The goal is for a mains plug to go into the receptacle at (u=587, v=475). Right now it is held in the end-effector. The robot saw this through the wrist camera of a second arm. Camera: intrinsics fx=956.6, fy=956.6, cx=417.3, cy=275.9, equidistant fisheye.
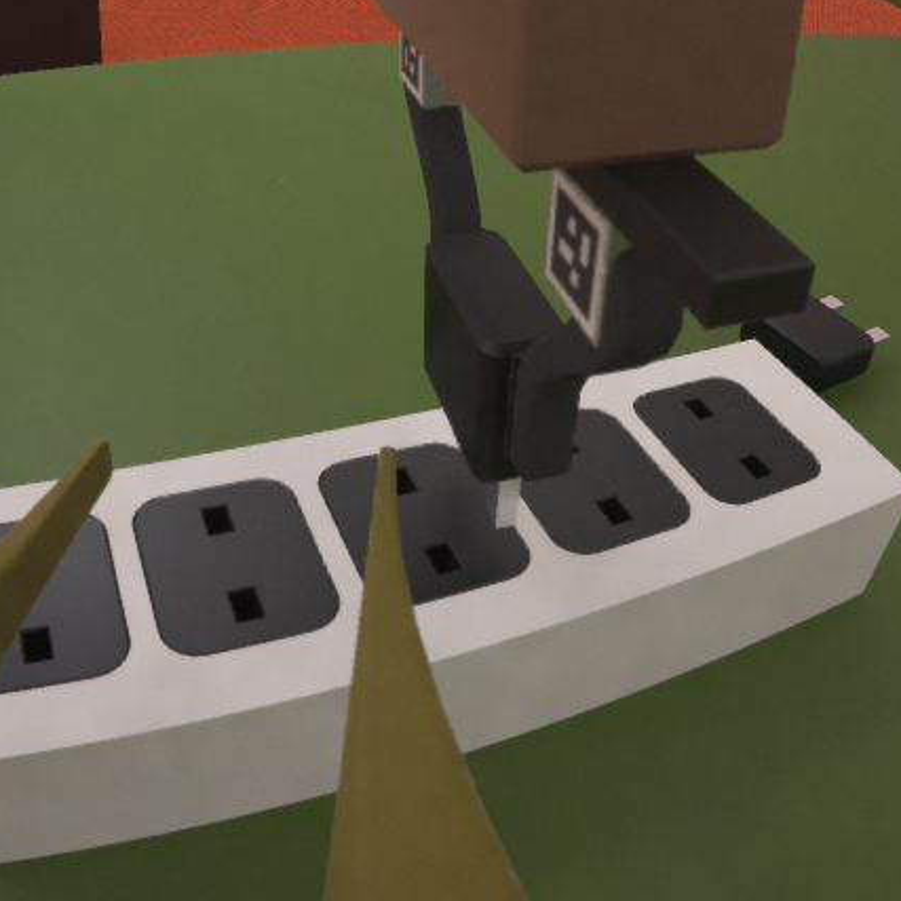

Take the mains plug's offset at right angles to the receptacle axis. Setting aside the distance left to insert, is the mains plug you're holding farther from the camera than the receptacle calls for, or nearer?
Nearer
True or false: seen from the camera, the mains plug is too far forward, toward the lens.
True
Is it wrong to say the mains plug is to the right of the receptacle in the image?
Yes
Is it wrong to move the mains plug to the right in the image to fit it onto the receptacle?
No
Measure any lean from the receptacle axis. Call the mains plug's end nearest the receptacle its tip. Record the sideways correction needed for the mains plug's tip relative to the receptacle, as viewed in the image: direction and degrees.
Left, 3°
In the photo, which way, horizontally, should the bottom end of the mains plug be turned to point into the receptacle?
Left
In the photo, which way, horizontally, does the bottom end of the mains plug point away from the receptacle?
Right
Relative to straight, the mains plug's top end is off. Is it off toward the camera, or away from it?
toward
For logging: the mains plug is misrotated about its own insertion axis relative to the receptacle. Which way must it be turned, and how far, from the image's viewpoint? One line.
counterclockwise 7 degrees
